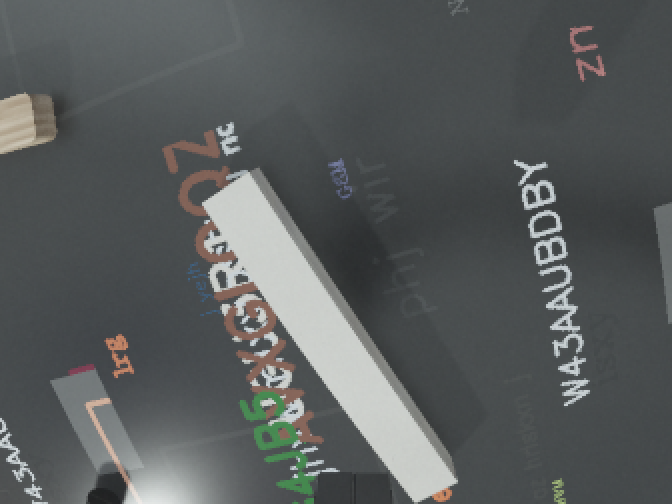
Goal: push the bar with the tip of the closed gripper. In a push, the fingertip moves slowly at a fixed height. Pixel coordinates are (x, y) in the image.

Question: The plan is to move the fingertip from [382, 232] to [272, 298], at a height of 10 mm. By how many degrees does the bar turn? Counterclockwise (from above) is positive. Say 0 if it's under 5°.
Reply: 25
